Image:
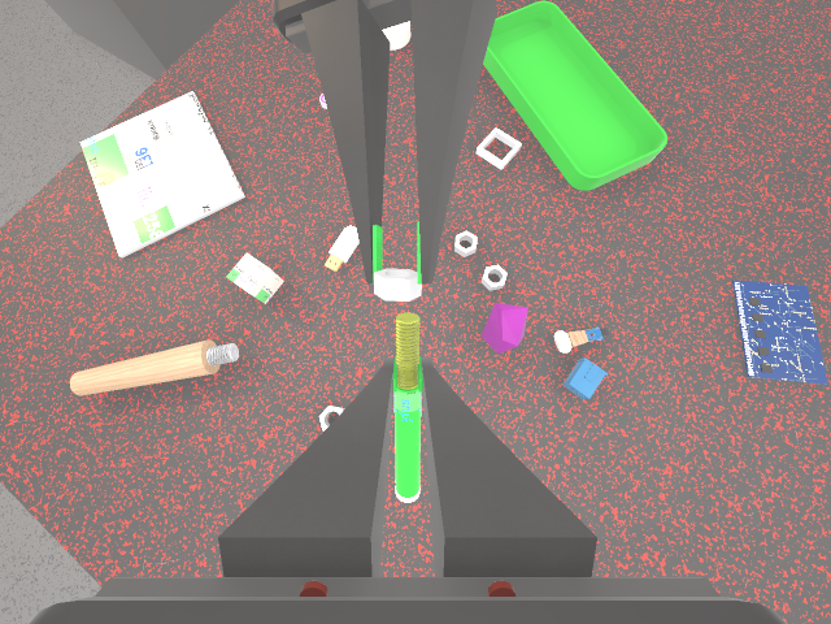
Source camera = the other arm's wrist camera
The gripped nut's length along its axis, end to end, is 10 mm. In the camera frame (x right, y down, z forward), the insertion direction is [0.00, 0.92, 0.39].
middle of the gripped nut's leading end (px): (397, 294)
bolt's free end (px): (407, 317)
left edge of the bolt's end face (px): (395, 317)
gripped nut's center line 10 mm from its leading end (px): (398, 273)
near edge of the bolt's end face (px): (407, 322)
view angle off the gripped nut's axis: 73°
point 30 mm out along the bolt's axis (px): (407, 256)
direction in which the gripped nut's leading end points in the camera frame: [-0.05, 0.95, 0.31]
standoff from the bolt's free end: 11.8 mm
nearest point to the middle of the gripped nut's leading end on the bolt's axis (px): (407, 294)
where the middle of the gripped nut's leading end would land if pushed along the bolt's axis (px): (397, 317)
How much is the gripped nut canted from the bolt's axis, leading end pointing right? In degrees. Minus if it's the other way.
-3
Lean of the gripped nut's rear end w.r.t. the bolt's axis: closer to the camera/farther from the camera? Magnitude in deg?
5° farther
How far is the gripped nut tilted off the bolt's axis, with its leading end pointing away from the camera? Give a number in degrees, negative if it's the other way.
-5
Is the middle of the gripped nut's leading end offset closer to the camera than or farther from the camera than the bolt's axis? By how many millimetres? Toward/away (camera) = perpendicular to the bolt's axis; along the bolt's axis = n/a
0.6 mm closer
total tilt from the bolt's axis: 5°
